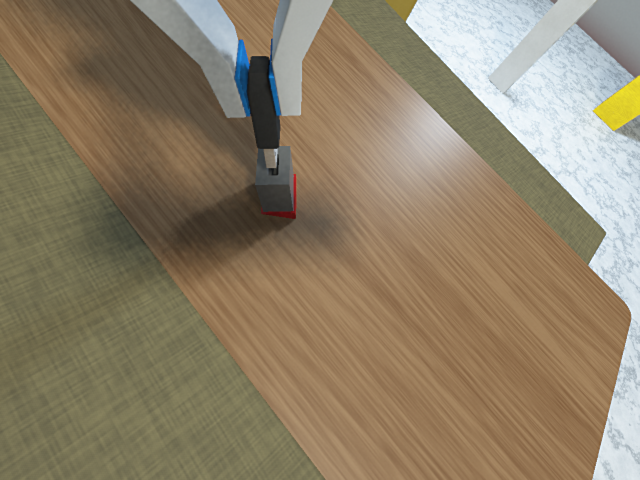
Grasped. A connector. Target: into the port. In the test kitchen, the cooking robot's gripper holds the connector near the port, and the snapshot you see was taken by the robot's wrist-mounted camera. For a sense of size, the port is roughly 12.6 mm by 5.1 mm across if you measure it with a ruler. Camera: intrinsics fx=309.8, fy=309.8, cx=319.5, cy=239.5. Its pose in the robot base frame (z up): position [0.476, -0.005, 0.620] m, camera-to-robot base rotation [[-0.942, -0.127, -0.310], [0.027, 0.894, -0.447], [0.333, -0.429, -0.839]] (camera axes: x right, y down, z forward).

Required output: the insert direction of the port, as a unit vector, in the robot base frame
[-0.33, 0.00, -0.94]
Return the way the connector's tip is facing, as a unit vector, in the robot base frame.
[-0.30, 0.09, -0.95]
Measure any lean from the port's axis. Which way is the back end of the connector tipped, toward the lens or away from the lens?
Away from the lens
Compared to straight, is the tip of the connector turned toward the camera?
Yes
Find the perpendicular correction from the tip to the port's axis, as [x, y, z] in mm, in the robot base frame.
[0.0, -0.2, 0.0]
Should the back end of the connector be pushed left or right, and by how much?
Left, 2.5°
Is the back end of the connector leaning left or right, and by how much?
Right, 2.5°
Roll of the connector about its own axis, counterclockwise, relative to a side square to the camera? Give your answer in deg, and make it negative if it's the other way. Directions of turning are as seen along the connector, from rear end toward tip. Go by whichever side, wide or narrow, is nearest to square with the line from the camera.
-8.7
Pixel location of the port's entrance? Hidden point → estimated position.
x=273, y=164
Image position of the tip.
x=272, y=158
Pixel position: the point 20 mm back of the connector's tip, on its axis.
x=266, y=121
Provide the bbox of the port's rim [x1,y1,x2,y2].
[267, 154, 279, 175]
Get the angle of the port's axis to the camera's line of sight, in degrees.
40.9°
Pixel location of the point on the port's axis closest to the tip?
x=272, y=158
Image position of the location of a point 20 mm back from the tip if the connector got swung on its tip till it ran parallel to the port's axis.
x=265, y=124
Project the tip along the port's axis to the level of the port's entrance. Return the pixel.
x=273, y=164
